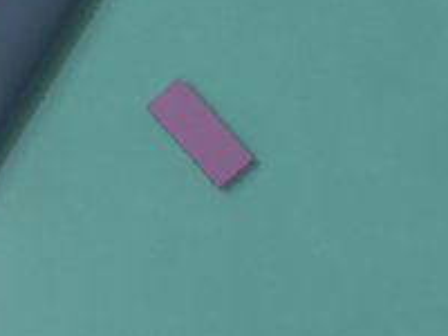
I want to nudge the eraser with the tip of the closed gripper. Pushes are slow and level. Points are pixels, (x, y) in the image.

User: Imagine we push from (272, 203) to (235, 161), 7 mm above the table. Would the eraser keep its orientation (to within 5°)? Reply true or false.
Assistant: true
